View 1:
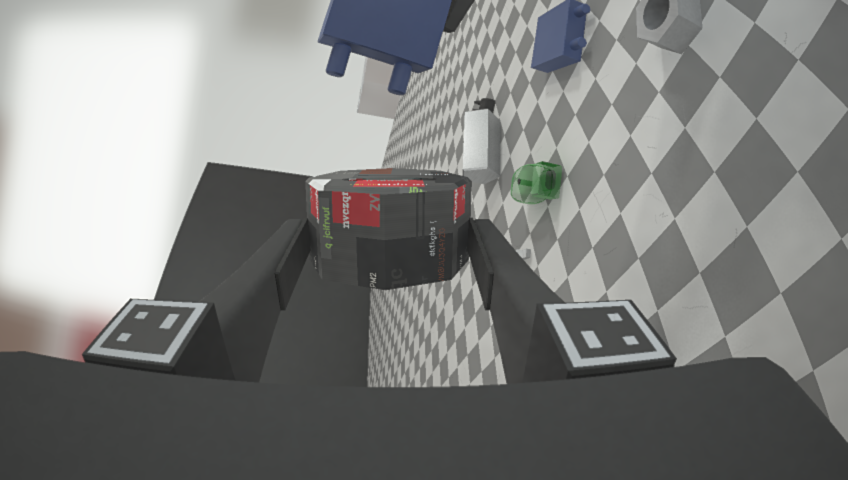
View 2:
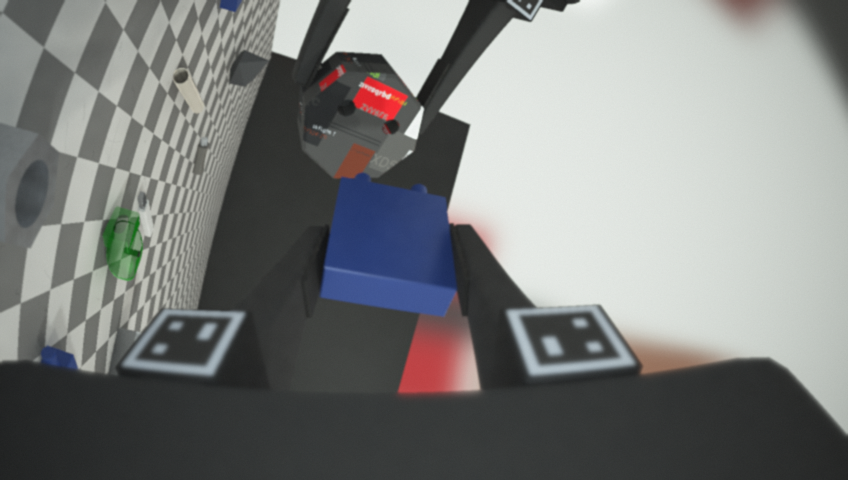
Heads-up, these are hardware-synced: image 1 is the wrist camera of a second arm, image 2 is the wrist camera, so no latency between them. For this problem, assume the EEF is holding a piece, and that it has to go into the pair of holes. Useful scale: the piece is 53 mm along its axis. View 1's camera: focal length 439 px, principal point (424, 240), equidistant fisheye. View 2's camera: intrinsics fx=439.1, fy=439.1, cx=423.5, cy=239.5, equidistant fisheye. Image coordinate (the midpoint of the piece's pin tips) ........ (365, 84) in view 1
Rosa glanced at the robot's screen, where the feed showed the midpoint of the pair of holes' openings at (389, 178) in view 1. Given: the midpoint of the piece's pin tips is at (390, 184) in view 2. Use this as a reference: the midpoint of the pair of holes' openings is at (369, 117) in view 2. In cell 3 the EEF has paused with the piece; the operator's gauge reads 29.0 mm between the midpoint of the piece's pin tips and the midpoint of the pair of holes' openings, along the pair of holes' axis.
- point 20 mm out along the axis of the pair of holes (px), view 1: (389, 111)
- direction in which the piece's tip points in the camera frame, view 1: [-0.25, 0.96, 0.14]
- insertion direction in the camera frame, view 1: [-0.01, 0.96, 0.27]
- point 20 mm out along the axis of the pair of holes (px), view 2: (381, 142)
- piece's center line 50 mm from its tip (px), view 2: (387, 286)
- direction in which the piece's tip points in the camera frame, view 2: [-0.04, -0.66, 0.75]
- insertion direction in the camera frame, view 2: [-0.31, -0.66, 0.69]
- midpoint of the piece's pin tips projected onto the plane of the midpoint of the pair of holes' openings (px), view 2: (373, 145)
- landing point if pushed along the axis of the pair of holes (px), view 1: (365, 174)
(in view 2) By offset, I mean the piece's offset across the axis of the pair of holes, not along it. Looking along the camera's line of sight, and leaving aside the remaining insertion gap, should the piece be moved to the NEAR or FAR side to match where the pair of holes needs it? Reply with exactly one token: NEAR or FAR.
NEAR
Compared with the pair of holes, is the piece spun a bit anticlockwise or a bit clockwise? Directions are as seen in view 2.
anticlockwise
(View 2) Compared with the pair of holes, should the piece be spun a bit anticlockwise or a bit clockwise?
clockwise
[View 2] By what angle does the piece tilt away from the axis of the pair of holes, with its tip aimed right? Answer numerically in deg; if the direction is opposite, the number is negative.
14
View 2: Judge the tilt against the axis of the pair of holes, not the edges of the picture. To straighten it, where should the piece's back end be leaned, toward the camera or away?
It should be leaned away from the camera.
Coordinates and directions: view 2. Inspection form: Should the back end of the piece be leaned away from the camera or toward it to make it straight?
The back end should be leaned 7° away from the camera.
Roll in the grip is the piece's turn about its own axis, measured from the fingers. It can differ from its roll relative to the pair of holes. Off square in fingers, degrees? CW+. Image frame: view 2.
+15°
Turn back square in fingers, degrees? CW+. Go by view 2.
-15°
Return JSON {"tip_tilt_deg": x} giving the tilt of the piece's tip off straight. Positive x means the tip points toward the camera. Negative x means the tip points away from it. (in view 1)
{"tip_tilt_deg": 6}
